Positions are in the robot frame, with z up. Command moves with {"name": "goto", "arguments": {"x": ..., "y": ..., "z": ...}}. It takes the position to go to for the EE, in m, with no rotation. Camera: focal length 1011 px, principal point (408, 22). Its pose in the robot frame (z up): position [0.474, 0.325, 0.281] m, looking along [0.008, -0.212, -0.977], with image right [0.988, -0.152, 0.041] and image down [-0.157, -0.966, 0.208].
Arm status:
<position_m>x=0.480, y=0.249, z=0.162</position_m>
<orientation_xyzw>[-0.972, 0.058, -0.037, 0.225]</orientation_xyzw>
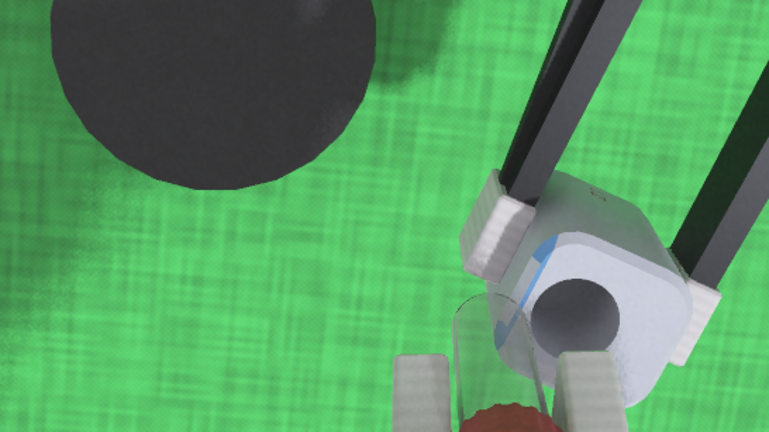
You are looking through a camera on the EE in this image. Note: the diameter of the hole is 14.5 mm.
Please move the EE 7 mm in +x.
{"name": "goto", "arguments": {"x": 0.487, "y": 0.249, "z": 0.162}}
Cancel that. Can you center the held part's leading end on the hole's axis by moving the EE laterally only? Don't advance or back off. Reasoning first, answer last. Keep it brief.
Now at x=0.480, y=0.249, z=0.162
Move by x=0.014, y=-0.005, z=0.001
x: 0.480 + 0.014 = 0.494
y: 0.249 - 0.005 = 0.244
z: 0.162 + 0.001 = 0.163
=> {"name": "goto", "arguments": {"x": 0.494, "y": 0.244, "z": 0.163}}
